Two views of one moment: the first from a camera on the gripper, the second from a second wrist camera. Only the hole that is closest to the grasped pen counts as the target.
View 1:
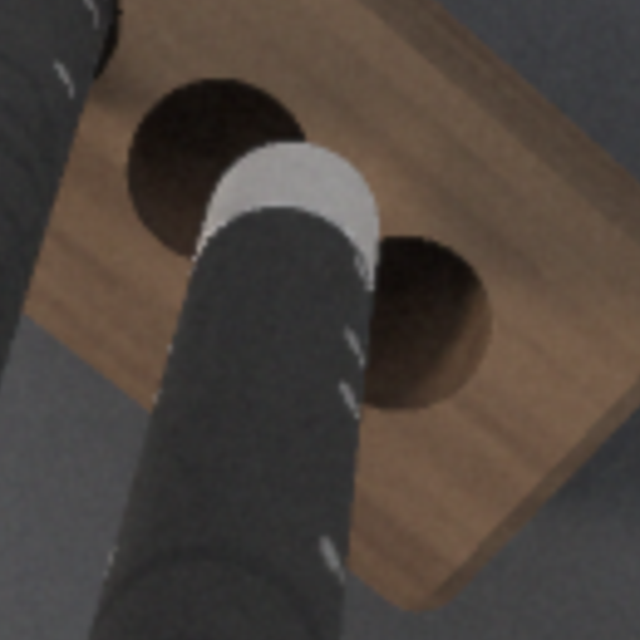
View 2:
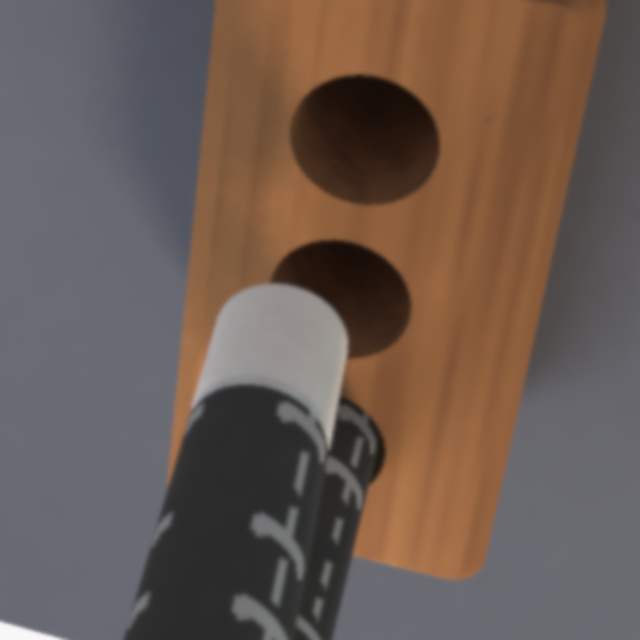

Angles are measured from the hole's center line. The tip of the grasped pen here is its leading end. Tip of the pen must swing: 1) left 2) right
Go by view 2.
2

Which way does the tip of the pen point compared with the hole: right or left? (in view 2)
Left

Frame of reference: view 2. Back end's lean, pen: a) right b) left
a

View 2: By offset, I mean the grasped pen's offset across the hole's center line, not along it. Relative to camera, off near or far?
Near

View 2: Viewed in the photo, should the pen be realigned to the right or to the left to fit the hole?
Right

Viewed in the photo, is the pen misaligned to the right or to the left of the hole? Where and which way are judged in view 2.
Left

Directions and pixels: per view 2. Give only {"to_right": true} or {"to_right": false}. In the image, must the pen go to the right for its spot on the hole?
{"to_right": true}
